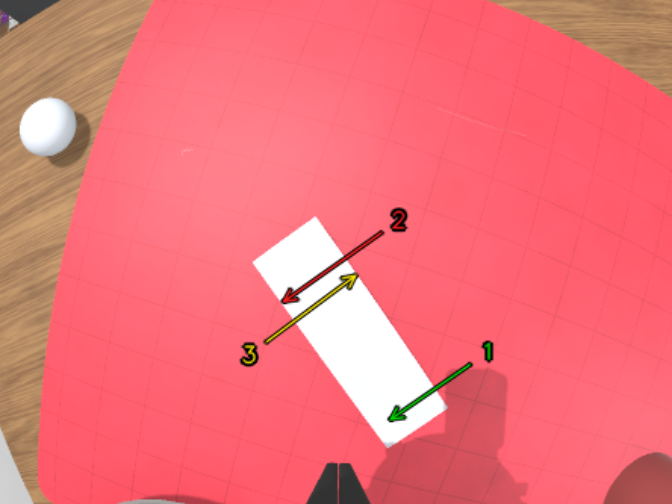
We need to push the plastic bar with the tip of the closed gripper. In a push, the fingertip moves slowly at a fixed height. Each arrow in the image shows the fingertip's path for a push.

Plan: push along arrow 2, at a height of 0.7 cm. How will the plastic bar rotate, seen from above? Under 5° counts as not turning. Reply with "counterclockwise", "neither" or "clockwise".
counterclockwise
